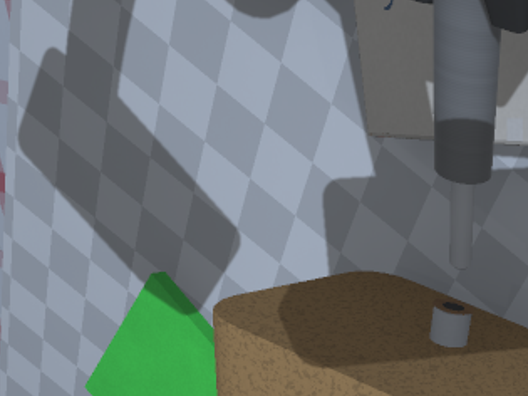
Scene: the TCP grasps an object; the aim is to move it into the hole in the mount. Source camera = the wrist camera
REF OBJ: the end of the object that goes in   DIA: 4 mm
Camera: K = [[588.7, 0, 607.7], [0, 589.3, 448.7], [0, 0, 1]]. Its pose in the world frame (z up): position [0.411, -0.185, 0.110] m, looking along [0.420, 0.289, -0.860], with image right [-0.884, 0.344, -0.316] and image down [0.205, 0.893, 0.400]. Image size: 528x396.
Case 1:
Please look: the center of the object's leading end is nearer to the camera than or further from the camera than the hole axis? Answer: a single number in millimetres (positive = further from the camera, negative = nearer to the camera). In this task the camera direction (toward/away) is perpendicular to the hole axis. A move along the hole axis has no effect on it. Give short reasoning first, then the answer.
Tip at (460, 265), hole at (453, 306)
Gap along the axis ≈ 8.2 mm
Pushed straight in, it lands at (453, 306)
Its miss has a component of 0.1 px further from the camera
Scale that way ≈ 1.76 px/mm
Offset = 0.1 / 1.76 = 0.1 mm
=> 0.1
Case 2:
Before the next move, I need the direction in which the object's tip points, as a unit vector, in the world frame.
[0.63, 0.72, -0.30]
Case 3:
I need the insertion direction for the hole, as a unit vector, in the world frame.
[0.62, 0.79, 0.00]
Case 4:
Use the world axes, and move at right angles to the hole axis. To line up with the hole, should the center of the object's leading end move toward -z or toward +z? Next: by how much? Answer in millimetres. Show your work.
Move to the right ≈ 0.0 mm, along [-0.69, 0.54, -0.48]
Move further from the camera ≈ -0.1 mm, along [0.38, -0.30, -0.87]
z: 0.0 × -0.48 + -0.1 × -0.87 = 0.1 mm
=> 0.1 mm +z
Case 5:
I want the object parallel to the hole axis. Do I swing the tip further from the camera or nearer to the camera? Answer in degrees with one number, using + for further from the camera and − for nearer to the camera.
-17
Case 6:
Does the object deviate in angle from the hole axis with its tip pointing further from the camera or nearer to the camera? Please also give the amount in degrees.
17° further
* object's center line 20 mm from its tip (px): (463, 158)
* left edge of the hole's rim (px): (442, 304)
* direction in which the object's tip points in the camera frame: [-0.21, 0.65, 0.73]
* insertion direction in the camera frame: [-0.28, 0.83, 0.49]
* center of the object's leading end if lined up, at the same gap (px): (460, 265)
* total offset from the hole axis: 0.1 mm
